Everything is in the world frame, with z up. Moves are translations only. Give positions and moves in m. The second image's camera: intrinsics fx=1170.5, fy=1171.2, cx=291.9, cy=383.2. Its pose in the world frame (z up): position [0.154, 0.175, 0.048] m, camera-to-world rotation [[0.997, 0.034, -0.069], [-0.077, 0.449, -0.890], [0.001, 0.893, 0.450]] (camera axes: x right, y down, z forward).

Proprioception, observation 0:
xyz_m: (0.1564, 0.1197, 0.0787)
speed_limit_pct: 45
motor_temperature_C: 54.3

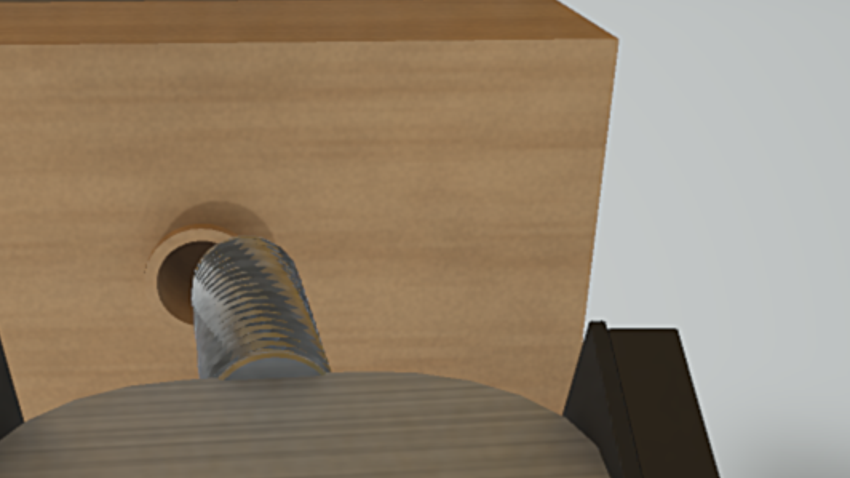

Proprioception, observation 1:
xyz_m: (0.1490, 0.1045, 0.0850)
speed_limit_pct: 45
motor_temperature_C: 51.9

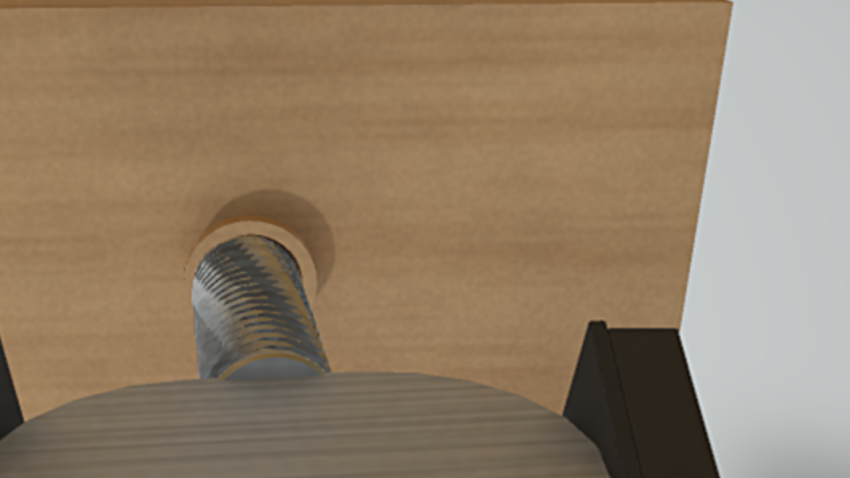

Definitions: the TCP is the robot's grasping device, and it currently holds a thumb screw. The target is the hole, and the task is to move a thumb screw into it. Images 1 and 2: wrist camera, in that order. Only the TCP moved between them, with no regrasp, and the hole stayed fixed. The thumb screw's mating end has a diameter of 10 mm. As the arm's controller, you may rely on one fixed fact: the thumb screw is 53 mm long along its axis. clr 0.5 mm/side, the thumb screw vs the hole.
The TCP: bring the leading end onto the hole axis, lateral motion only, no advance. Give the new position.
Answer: (0.1496, 0.1044, 0.0905)
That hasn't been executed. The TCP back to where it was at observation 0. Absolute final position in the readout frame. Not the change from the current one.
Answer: (0.1564, 0.1197, 0.0787)
